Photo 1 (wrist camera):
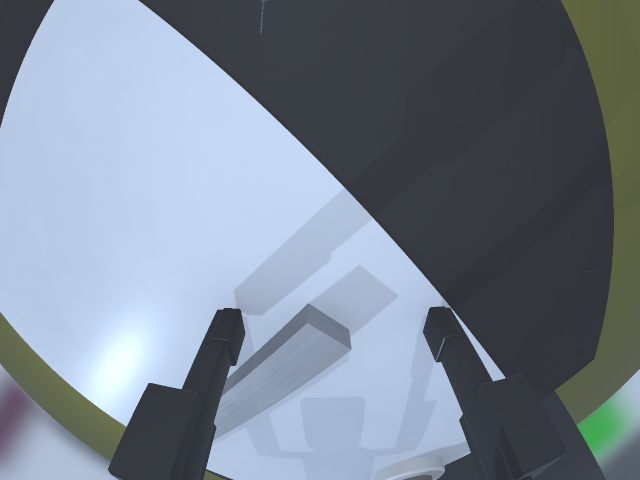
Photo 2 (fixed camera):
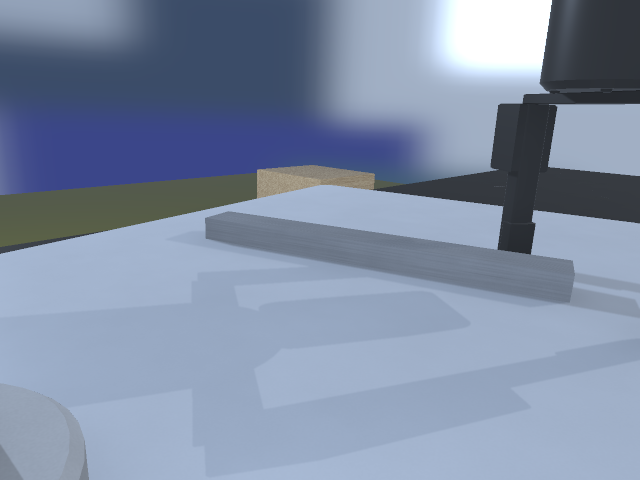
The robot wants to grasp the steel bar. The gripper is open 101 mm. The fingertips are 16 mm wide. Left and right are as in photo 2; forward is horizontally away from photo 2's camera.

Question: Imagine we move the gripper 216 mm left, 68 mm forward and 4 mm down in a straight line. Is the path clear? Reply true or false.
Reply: false
